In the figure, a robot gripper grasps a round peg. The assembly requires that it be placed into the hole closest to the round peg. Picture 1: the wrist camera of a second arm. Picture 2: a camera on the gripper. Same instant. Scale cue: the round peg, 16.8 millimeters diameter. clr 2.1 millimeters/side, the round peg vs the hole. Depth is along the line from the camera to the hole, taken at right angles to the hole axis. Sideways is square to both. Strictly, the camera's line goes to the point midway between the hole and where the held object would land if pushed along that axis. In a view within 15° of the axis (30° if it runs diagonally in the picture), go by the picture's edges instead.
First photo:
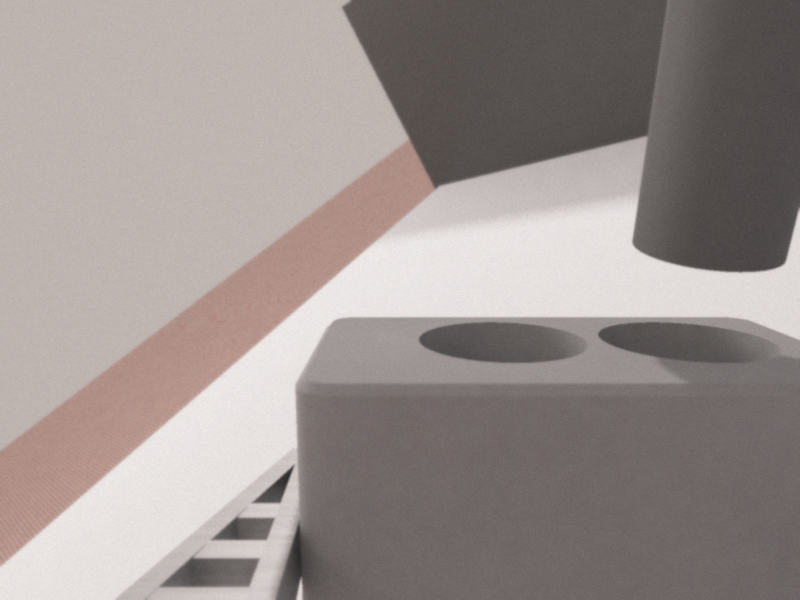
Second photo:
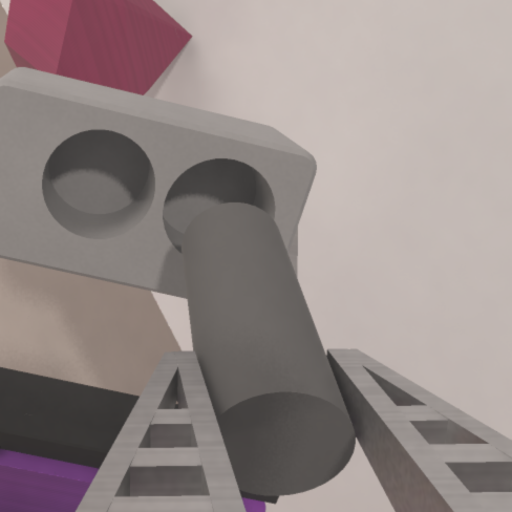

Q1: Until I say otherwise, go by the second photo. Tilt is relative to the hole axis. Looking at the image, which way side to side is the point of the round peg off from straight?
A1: Right
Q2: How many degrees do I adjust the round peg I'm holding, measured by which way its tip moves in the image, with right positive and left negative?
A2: -8°
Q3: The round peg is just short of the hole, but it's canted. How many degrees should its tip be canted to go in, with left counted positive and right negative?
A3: +8°
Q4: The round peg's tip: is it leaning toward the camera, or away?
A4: toward
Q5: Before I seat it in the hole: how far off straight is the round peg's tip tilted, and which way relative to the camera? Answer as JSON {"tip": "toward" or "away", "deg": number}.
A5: {"tip": "toward", "deg": 9}
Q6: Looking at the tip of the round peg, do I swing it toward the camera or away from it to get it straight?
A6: Away
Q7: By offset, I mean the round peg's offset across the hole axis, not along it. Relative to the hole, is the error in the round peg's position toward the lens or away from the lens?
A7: Away from the lens
